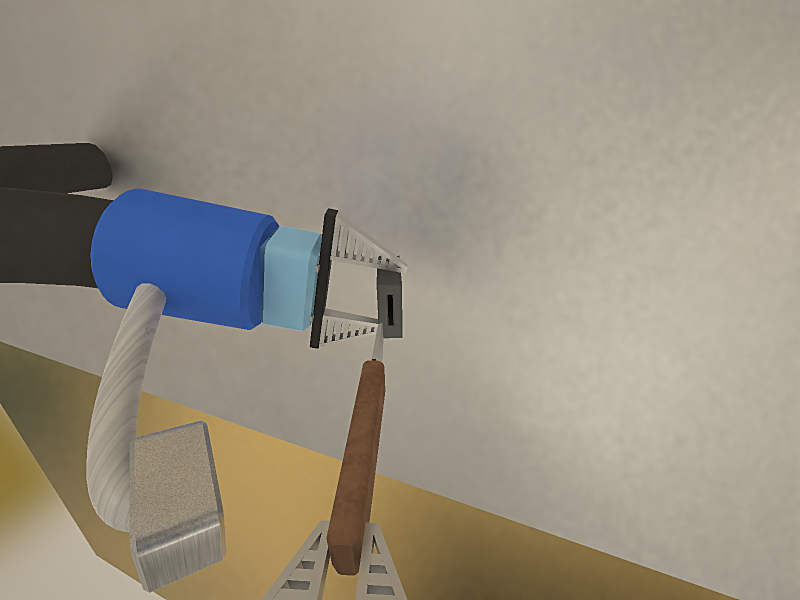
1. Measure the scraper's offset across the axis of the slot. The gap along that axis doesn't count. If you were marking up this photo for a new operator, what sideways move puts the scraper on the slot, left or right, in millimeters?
Right, 5 mm
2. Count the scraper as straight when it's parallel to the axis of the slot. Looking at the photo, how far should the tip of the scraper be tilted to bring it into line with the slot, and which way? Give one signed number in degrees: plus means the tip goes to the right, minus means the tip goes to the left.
-5°
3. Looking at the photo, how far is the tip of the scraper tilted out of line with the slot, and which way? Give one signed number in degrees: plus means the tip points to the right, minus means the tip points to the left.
5°
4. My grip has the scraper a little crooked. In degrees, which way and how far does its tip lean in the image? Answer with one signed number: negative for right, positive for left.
-5°
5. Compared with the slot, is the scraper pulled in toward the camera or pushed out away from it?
Pushed out
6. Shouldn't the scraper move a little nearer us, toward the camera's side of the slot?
Yes
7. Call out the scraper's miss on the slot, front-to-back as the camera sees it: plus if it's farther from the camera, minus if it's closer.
+2 mm
